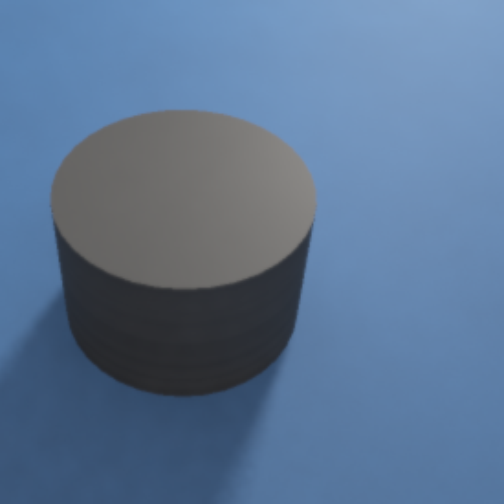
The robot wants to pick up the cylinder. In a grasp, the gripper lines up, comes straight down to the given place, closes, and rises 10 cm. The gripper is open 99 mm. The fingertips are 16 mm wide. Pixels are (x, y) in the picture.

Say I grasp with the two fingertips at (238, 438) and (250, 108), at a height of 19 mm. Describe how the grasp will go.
It's held firmly, and lifts cleanly.
